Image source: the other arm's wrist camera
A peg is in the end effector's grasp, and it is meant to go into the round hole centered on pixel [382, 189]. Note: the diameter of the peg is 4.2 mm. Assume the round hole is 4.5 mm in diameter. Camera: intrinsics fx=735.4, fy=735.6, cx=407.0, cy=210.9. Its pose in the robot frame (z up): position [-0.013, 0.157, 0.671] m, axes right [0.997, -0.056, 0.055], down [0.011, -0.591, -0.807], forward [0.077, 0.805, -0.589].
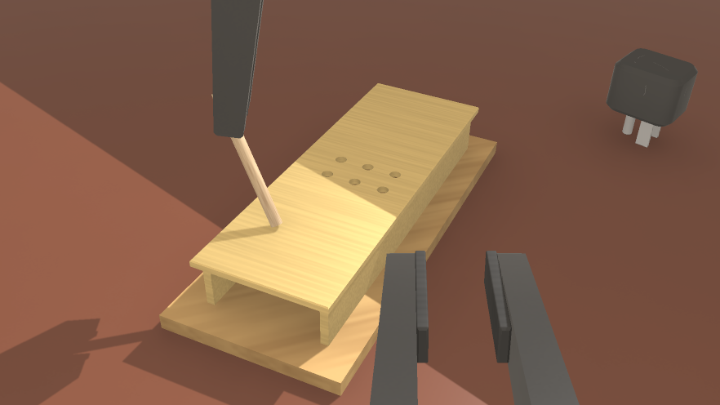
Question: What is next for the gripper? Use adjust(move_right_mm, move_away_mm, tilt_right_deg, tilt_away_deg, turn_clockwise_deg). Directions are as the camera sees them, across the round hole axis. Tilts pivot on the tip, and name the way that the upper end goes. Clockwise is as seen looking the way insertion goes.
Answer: adjust(38.4, 22.8, 22, -22, 0)

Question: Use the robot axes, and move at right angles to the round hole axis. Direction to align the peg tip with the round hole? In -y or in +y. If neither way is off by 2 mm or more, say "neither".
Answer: +y

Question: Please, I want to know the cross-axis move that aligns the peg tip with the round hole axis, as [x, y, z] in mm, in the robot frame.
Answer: [37.7, 23.9, 0.0]
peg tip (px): (276, 224)
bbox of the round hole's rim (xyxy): [376, 186, 388, 193]
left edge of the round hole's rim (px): (376, 189)
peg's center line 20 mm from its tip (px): (253, 172)
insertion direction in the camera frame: [-0.05, 0.81, 0.59]
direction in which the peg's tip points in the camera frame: [0.35, 0.89, 0.27]
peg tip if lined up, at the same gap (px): (382, 187)
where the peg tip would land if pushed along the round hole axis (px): (277, 227)
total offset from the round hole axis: 45 mm
